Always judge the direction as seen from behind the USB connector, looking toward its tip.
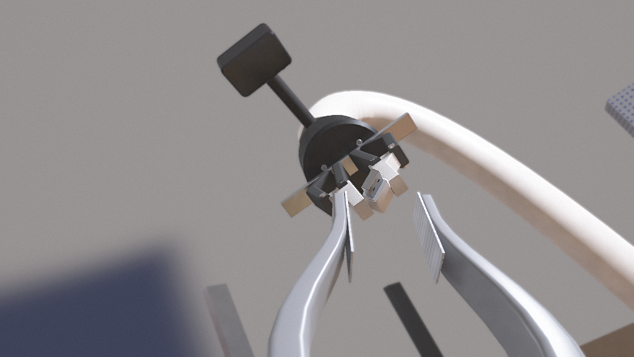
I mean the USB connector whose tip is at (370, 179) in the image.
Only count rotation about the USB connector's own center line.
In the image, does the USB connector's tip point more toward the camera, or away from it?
Toward

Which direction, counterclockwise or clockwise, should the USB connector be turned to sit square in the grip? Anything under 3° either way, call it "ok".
Counterclockwise

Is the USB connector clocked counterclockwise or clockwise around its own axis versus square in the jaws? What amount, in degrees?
Clockwise, 27°
